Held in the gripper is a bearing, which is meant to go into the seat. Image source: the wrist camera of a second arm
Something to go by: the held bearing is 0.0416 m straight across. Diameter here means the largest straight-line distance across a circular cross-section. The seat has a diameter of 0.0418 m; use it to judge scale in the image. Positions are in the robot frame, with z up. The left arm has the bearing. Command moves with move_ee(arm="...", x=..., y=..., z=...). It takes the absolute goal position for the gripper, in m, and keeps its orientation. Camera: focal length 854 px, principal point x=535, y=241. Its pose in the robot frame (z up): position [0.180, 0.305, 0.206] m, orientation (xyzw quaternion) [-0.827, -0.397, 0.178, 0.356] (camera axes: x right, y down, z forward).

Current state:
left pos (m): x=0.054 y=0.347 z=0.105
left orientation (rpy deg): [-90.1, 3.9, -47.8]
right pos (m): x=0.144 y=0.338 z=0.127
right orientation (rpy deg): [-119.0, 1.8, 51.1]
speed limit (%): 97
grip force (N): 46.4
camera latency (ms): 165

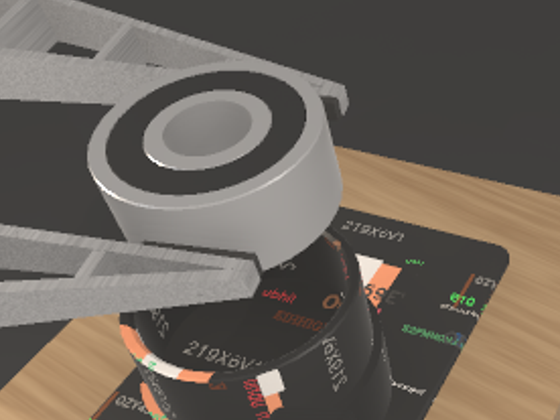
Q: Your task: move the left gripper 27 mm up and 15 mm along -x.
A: move_ee(arm="left", x=0.039, y=0.347, z=0.132)
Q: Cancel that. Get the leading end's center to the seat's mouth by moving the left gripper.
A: move_ee(arm="left", x=0.060, y=0.341, z=0.089)
